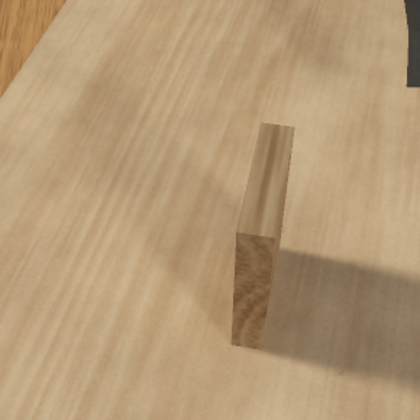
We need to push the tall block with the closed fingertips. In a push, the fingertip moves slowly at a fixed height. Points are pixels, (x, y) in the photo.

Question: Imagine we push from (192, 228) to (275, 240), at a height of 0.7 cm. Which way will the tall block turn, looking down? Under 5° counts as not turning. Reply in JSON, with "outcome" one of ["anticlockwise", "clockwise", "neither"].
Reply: {"outcome": "clockwise"}
